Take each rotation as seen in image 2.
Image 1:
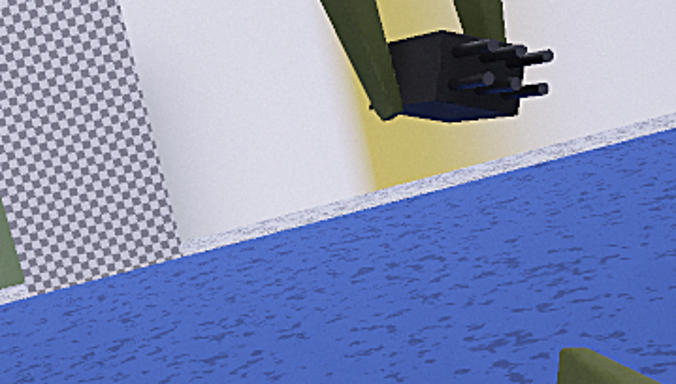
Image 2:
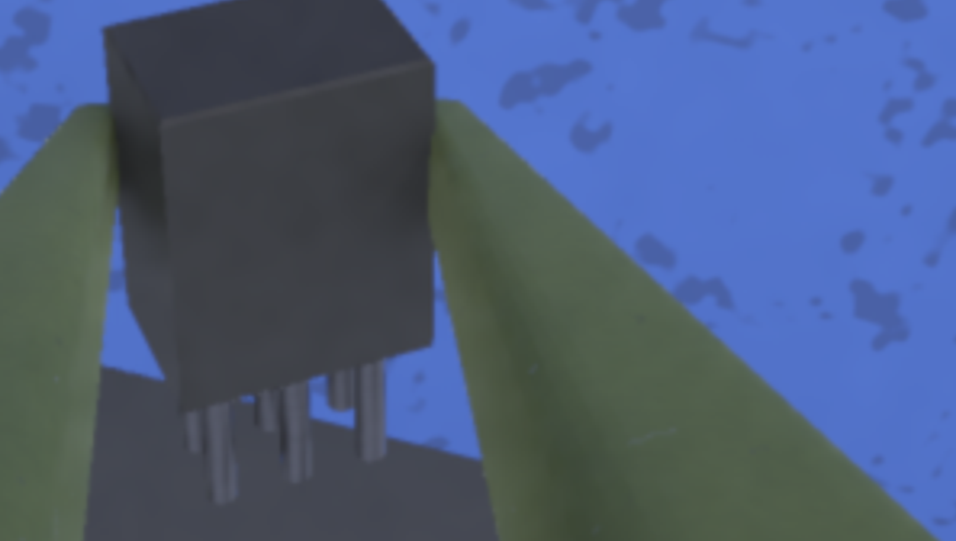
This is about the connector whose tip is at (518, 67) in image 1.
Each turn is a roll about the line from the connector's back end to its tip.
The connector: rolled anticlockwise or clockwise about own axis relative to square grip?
anticlockwise

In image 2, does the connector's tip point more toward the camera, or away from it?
away
